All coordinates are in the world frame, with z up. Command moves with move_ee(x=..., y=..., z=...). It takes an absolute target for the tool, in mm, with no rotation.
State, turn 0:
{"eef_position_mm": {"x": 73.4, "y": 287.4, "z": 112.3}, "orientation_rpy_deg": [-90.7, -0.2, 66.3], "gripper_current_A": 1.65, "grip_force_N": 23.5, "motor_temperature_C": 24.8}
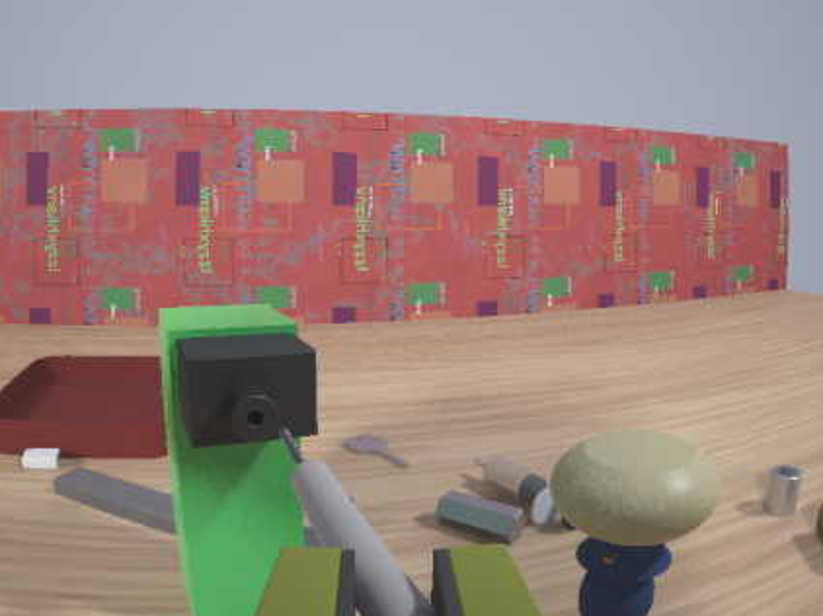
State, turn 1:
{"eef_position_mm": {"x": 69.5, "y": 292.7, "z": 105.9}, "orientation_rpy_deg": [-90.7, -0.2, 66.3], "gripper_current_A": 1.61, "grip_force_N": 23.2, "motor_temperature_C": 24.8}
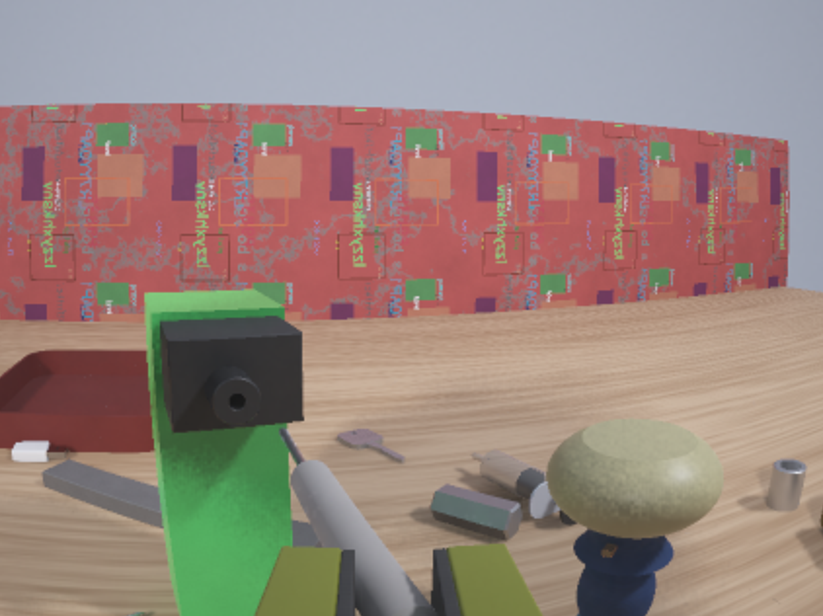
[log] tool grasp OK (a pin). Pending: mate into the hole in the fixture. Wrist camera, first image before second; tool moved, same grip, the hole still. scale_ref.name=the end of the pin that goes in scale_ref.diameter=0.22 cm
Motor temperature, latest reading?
24.8 C
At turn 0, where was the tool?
{"x": 73.4, "y": 287.4, "z": 112.3}
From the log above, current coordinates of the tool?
{"x": 69.5, "y": 292.7, "z": 105.9}
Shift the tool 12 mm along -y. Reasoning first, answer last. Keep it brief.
Now at {"x": 69.5, "y": 292.7, "z": 105.9}
Move by {"x": 0.0, "y": -12.0, "z": 0.0}
x: 69.5 + 0.0 = 69.5
y: 292.7 - 12.0 = 280.7
z: 105.9 + 0.0 = 105.9
So: move_ee(x=69.5, y=280.7, z=105.9)
